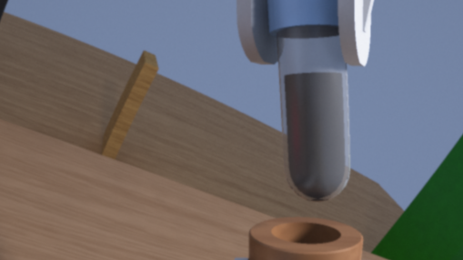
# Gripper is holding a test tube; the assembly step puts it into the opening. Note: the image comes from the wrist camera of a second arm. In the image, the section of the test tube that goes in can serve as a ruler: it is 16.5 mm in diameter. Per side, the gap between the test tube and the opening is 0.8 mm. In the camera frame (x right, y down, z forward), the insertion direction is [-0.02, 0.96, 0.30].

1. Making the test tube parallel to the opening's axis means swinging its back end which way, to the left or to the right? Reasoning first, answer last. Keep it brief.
Tip at (317, 200)
30 mm back along its center line: (313, 79)
If it were straight, that would be at (323, 80)
The difference has a component of 10.2 px to the left
At about 4.15 px/mm, that's 10.2 / 4.15 = 2.5 mm
Its back end leans asin(2.5 / 30) = 5° that way, so its tip points to the right
Final answer: right
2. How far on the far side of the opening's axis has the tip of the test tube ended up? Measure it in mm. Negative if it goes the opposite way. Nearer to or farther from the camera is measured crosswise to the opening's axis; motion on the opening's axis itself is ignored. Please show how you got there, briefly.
Tip at (317, 200), opening at (306, 232)
Gap along the axis ≈ 8.7 mm
Pushed straight in, it lands at (315, 233)
Its miss has a component of 0.4 px nearer to the camera
Scale that way ≈ 1.18 px/mm
Offset = 0.4 / 1.18 = 0.3 mm
Final answer: -0.3
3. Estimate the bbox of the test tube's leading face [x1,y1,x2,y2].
[311, 198, 324, 201]
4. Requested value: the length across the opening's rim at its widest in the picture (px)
70 px
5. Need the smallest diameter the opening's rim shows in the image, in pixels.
21 px
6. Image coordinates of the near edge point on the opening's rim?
(305, 243)
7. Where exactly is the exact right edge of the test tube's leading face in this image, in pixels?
(324, 200)
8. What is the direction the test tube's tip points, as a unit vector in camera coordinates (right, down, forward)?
[0.06, 0.95, 0.29]
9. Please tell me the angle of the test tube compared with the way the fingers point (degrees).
5°
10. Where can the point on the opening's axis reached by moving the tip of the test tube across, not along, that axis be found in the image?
(308, 199)
